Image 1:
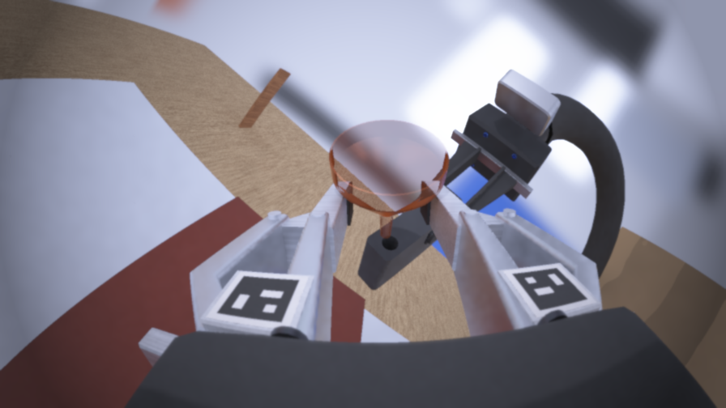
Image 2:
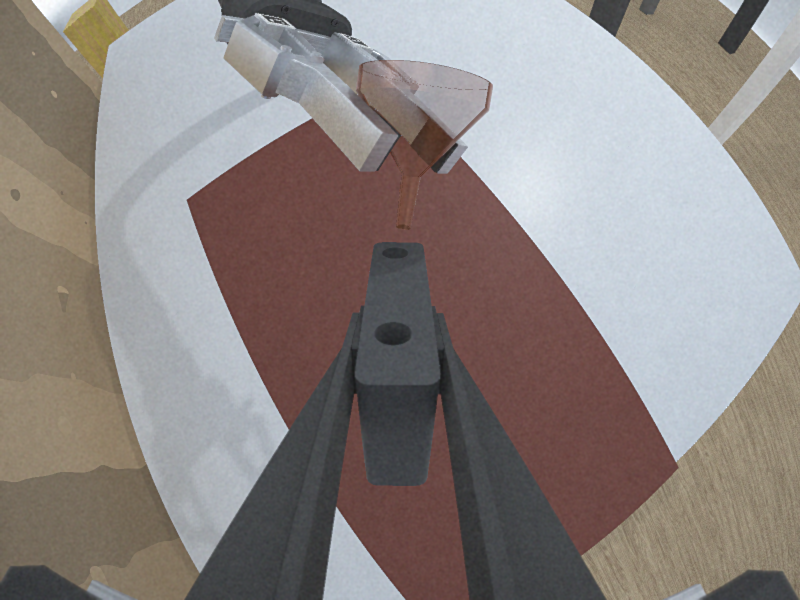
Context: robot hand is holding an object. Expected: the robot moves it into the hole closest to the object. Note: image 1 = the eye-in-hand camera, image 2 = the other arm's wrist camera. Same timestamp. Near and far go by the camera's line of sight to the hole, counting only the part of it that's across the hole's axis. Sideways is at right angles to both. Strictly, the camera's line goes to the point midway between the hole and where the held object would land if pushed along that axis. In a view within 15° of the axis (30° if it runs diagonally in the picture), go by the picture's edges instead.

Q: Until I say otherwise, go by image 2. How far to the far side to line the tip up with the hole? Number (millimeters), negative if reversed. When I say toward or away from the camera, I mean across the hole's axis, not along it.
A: -3.9
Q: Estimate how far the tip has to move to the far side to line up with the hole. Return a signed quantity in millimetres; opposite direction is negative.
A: -3.9
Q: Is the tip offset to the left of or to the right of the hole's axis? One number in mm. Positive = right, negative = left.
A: 3.3
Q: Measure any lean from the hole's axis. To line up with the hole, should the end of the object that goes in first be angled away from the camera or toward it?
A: away
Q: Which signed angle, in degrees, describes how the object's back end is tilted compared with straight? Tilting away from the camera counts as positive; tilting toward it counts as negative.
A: +6.5°
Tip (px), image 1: [385, 234]
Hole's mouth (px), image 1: [390, 242]
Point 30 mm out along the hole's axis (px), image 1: [401, 215]
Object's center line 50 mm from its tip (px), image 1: [388, 174]
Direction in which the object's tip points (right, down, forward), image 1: [0.03, 0.66, 0.75]
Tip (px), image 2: [403, 227]
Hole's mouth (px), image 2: [395, 252]
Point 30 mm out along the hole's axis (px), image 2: [395, 183]
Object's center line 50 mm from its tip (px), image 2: [421, 109]
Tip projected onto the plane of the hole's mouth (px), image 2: [402, 249]
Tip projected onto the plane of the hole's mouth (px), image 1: [382, 242]
